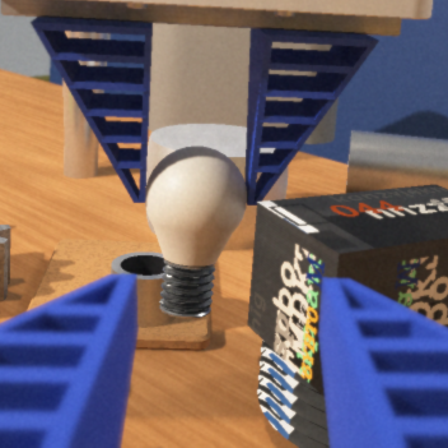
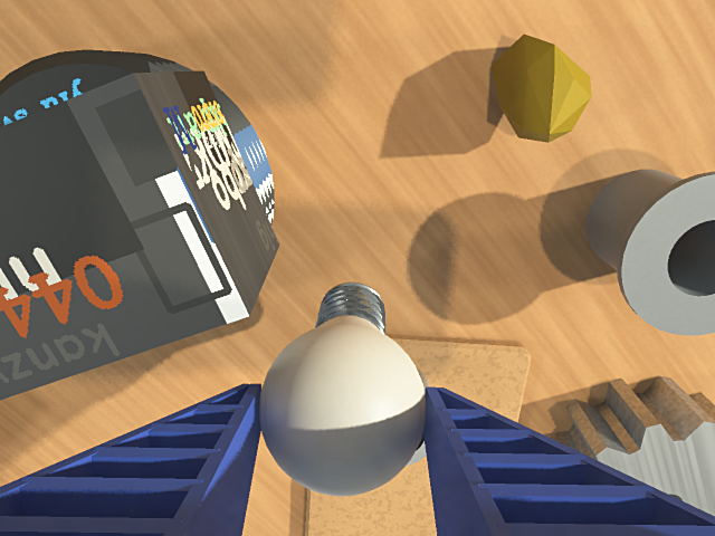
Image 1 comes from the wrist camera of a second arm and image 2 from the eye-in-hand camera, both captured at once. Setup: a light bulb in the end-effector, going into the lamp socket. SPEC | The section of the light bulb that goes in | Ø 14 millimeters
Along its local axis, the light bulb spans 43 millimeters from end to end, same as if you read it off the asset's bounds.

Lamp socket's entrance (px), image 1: (146, 265)
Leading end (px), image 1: (185, 310)
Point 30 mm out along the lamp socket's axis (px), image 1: (151, 168)
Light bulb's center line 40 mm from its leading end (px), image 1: (199, 160)
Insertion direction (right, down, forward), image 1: [-0.07, 0.98, 0.19]
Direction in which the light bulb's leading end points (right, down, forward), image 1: [-0.10, 0.99, 0.08]
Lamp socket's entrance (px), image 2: (393, 431)
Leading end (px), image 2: (352, 309)
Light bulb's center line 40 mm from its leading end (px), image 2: (338, 452)
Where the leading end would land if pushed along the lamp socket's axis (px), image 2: (352, 307)
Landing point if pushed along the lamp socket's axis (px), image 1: (185, 313)
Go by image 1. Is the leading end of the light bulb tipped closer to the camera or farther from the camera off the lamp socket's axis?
Closer
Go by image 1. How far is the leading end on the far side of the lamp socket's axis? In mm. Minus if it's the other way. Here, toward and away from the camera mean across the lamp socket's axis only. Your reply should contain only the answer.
-31
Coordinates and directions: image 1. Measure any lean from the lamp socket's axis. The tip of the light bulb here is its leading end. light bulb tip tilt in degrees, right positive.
-2.1
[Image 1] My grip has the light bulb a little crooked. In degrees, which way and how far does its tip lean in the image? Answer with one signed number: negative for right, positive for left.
2.1°
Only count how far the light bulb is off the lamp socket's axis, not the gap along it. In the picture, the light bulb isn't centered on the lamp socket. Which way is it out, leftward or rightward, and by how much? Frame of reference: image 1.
Rightward, 12 mm
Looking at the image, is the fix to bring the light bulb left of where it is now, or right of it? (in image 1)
The fix is to bring it left.
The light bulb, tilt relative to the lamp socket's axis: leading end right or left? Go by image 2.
Right
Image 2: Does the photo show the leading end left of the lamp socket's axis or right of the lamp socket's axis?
Left
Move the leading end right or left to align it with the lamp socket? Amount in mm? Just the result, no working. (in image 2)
Right, 8 mm
